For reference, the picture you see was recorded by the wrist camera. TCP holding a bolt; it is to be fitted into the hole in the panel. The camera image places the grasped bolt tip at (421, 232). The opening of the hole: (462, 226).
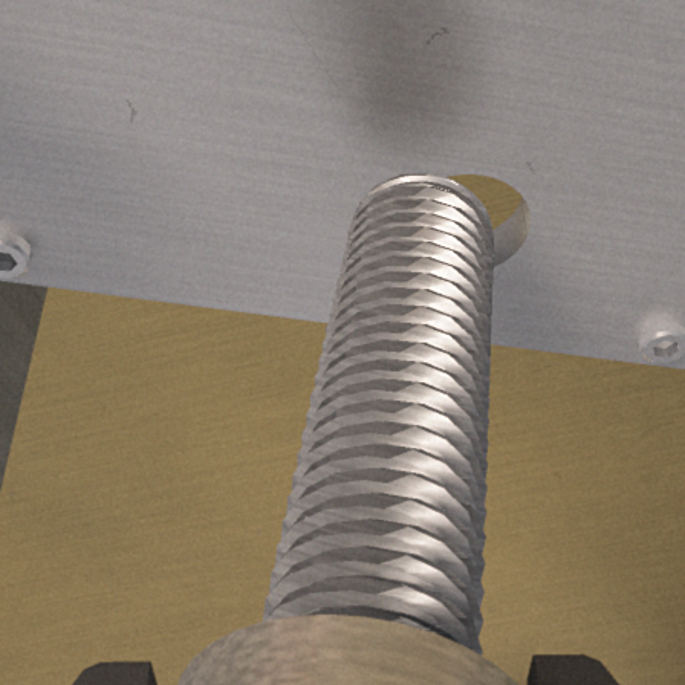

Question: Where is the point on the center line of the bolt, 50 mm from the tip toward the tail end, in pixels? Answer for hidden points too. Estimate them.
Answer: (374, 600)
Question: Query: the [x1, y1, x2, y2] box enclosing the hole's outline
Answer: [394, 174, 530, 275]
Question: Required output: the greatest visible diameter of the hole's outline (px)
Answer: 137 px
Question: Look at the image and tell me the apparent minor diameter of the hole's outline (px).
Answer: 100 px
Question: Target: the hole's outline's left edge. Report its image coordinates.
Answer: (394, 235)
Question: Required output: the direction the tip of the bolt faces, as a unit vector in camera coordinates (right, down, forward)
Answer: [0.13, -0.59, 0.80]
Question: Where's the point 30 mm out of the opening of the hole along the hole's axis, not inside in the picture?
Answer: (488, 421)
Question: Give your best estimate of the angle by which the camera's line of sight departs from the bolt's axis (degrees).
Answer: 33 degrees
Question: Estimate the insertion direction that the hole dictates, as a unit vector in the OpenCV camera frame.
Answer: [-0.01, -0.72, 0.70]
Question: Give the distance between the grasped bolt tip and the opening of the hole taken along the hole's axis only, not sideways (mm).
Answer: 11 mm
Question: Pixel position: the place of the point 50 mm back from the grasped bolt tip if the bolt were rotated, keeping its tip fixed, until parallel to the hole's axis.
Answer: (463, 664)
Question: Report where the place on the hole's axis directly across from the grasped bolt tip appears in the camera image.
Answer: (471, 293)
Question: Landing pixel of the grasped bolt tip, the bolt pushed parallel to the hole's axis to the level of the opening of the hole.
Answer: (415, 166)
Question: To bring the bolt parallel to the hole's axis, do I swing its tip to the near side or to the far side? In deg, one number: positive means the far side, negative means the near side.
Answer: -10
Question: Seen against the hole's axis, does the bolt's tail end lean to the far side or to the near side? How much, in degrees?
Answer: Near side, 10 degrees
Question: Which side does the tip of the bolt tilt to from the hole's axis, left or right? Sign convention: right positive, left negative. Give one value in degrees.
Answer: 7
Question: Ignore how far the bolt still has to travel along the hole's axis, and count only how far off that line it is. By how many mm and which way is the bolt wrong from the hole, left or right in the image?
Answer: 5 mm left
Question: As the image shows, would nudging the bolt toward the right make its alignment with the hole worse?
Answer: No
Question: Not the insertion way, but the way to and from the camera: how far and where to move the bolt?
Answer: 10 mm farther from the camera
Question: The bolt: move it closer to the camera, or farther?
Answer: Farther
